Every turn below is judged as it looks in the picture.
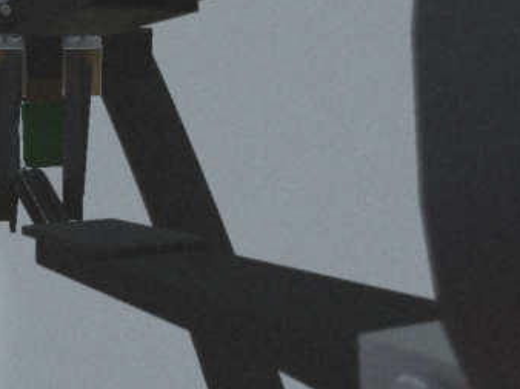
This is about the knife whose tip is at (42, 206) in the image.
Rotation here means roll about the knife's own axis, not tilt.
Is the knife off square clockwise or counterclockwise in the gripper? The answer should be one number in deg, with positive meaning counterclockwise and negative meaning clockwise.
29
